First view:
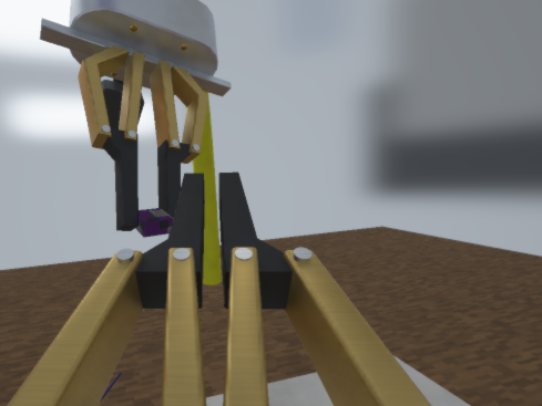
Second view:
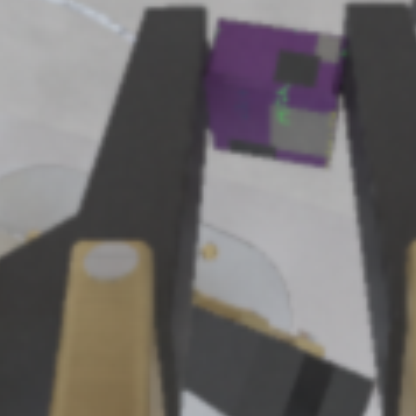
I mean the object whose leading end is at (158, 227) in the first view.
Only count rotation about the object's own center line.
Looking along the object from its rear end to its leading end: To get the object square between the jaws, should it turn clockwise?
No
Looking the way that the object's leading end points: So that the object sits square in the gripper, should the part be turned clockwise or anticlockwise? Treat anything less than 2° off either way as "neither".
Anticlockwise
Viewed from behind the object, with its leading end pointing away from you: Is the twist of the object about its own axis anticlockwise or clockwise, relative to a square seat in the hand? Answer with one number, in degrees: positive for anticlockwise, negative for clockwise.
-11
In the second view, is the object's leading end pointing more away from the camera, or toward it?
Away
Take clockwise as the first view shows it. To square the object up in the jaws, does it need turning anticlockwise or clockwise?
Clockwise
